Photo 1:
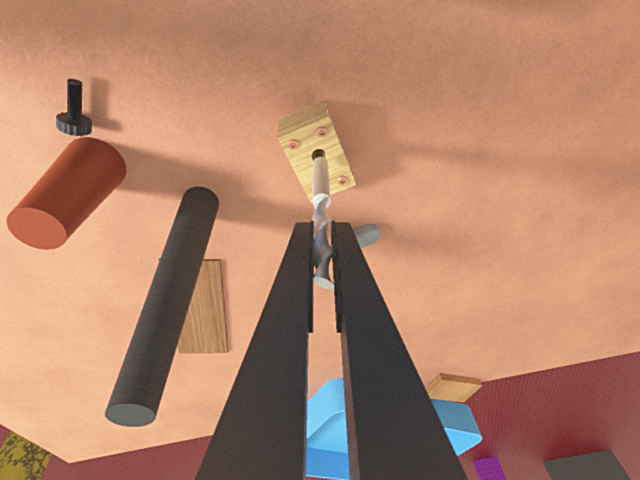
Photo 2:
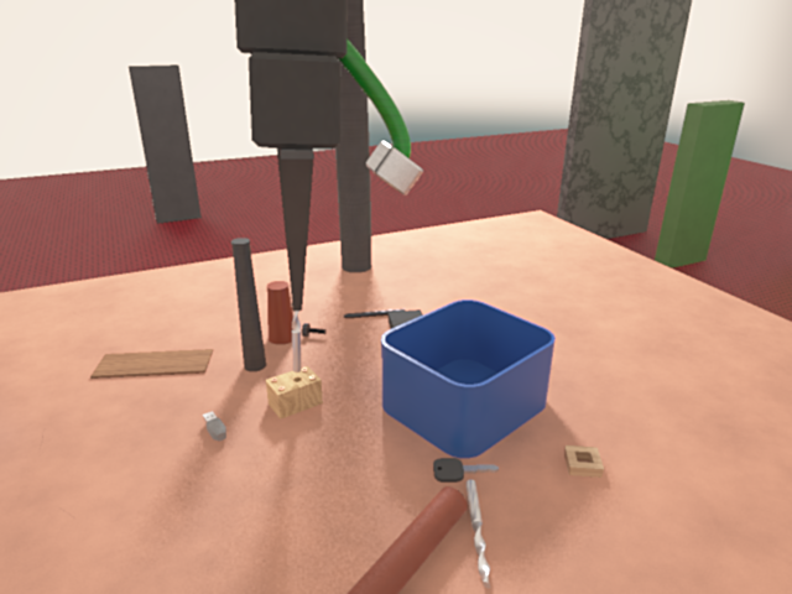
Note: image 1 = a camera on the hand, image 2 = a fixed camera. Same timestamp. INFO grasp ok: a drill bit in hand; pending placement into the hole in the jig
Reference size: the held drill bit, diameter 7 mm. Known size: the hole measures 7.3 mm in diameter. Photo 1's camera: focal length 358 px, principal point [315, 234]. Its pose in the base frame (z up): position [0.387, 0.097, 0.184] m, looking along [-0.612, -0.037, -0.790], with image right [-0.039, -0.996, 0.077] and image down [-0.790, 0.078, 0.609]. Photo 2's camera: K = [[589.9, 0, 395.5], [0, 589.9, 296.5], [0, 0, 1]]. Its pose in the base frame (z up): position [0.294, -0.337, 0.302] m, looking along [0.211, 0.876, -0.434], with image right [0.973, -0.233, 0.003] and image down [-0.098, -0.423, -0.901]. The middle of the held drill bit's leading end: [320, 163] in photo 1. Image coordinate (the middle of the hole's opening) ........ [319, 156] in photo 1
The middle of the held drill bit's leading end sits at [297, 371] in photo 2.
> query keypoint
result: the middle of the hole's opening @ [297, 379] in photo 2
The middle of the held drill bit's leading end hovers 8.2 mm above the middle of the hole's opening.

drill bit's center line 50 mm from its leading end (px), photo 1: [322, 220]
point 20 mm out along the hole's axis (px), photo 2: [296, 359]

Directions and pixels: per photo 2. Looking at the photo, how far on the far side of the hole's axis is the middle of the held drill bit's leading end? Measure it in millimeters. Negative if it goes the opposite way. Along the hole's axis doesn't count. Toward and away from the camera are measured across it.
0.0
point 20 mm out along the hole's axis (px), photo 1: [322, 175]
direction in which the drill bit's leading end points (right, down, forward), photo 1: [0.00, -0.57, 0.82]
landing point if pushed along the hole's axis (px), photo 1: [319, 155]
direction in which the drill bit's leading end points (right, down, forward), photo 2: [-0.04, 0.93, 0.35]
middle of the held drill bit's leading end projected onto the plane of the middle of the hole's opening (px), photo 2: [297, 379]

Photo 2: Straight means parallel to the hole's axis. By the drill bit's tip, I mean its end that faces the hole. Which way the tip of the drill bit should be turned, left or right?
It should be turned to the right.

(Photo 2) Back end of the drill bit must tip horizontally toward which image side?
Left

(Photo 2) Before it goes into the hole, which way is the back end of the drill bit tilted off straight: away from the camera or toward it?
The back end is tilted 4° away from the camera.

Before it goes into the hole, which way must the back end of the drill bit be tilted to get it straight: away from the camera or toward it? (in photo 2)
The back end must be tilted 4° toward the camera.
